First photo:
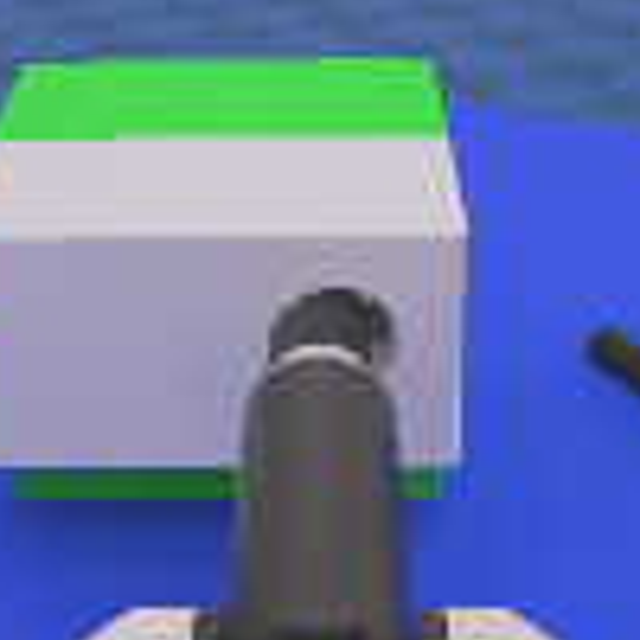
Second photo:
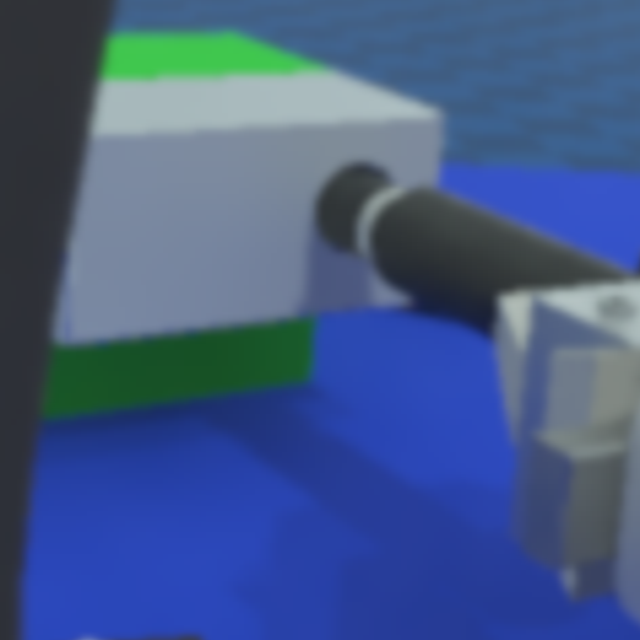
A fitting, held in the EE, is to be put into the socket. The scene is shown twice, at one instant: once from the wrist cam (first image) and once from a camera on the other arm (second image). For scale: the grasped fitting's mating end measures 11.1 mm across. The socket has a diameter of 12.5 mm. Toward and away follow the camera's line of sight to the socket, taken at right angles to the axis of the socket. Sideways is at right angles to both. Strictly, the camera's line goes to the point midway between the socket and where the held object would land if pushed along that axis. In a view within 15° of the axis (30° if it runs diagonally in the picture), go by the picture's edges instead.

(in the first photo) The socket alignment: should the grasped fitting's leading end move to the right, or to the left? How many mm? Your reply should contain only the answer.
Right, 1.9 mm
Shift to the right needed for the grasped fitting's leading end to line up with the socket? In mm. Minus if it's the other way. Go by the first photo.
1.9
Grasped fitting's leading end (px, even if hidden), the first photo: (320, 342)
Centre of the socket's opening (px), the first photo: (337, 345)
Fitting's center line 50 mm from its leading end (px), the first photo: (320, 605)
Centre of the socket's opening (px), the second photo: (357, 207)
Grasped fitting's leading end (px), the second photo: (346, 206)
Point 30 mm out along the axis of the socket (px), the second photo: (477, 264)
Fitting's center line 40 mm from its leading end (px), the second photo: (510, 283)
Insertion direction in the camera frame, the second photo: [-0.60, -0.21, 0.77]
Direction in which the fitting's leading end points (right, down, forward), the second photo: [-0.60, -0.21, 0.77]
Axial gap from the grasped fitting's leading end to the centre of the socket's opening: 0.1 mm
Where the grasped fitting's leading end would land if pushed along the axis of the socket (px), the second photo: (345, 205)
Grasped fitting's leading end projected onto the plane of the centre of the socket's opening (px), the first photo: (320, 341)
